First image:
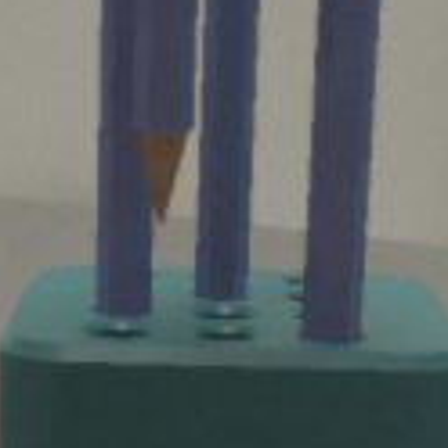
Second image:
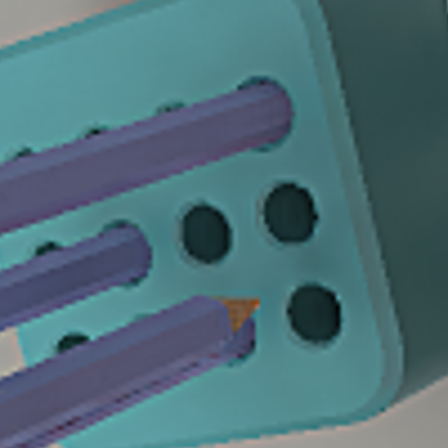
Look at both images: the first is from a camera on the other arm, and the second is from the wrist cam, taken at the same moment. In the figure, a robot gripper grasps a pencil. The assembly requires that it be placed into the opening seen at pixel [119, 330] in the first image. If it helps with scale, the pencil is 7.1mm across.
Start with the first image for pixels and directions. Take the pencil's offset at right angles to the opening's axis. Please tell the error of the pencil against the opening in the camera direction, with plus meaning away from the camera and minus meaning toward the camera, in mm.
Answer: -2 mm
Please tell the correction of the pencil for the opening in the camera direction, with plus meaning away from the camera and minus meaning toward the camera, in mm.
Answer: +2 mm
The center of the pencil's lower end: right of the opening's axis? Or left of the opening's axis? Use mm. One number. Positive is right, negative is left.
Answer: 5
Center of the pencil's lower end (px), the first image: (160, 223)
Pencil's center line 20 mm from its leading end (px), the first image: (165, 50)
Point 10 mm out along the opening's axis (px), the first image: (121, 248)
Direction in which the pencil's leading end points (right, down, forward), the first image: [-0.01, 0.96, 0.27]
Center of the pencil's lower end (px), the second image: (258, 301)
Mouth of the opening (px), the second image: (311, 315)
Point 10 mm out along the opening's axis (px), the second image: (269, 335)
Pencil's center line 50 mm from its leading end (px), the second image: (2, 415)
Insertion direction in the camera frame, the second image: [0.65, -0.34, 0.68]
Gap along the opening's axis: 13 mm
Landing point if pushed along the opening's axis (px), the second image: (315, 276)
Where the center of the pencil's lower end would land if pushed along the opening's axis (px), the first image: (157, 334)
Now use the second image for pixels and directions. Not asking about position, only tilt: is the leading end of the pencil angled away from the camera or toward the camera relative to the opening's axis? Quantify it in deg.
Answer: 0°
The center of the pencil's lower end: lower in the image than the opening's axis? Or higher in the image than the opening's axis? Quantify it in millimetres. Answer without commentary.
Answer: Higher, 4 mm
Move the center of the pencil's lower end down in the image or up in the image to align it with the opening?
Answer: Down
